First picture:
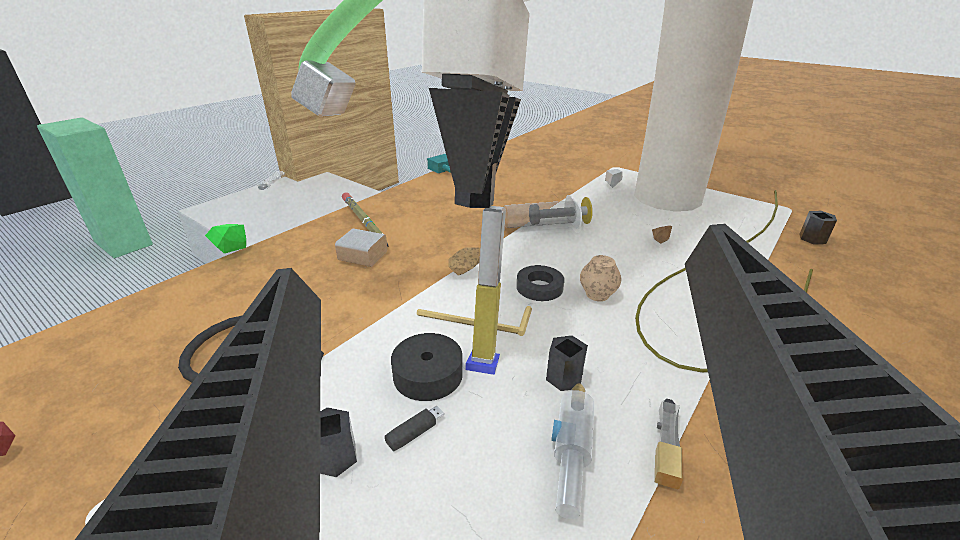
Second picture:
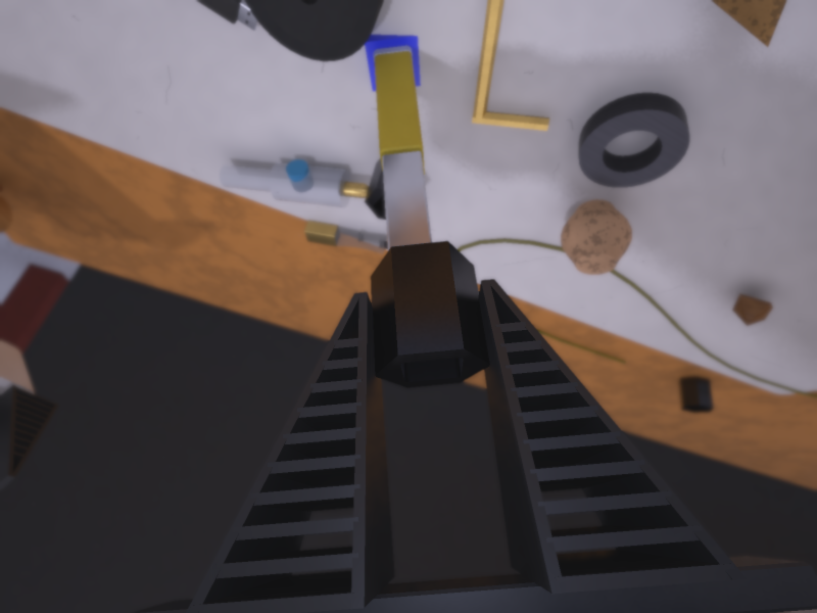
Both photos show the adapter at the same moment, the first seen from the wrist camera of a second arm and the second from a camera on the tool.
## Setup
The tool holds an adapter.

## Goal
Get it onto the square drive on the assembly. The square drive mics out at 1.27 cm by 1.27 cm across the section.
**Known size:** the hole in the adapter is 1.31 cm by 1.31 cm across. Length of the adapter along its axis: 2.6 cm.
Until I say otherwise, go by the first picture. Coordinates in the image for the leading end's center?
(474, 204)
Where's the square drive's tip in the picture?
(494, 207)
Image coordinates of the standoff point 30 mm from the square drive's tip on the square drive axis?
(498, 158)
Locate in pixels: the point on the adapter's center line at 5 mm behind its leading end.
(474, 196)
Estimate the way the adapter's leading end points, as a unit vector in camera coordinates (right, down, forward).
[-0.06, 0.95, 0.31]
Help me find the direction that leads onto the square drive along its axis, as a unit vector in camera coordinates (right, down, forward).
[-0.06, 0.95, 0.31]
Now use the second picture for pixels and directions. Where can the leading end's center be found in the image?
(421, 269)
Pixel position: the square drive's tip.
(415, 296)
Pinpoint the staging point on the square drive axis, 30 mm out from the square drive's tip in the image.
(424, 403)
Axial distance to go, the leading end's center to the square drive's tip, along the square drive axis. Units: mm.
0.2 mm
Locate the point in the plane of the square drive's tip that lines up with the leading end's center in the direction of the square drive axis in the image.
(421, 269)
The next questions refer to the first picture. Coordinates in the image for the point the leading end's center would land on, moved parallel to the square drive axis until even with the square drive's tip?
(474, 204)
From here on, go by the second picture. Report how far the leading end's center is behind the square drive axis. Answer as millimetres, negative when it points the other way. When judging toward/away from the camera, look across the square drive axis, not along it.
-13.7
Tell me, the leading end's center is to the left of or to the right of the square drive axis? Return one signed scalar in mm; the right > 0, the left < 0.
2.5
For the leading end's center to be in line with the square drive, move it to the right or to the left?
left
